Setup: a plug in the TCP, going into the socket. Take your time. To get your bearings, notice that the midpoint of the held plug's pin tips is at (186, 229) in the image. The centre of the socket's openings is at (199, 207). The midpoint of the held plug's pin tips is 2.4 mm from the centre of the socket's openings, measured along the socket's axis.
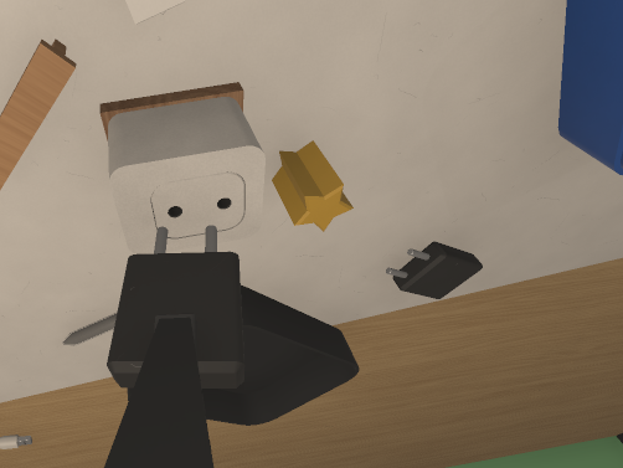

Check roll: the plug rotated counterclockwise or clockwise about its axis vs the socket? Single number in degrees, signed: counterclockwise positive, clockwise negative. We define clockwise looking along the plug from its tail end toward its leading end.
0
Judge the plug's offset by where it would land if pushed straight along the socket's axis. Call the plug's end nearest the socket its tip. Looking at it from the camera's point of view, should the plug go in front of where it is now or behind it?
front
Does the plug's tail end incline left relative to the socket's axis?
yes
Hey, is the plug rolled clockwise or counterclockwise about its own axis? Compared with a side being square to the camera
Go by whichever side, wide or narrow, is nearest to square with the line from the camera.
counterclockwise
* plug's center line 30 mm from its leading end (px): (182, 290)
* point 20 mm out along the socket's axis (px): (209, 244)
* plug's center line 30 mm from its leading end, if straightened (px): (199, 288)
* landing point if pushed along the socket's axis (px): (185, 225)
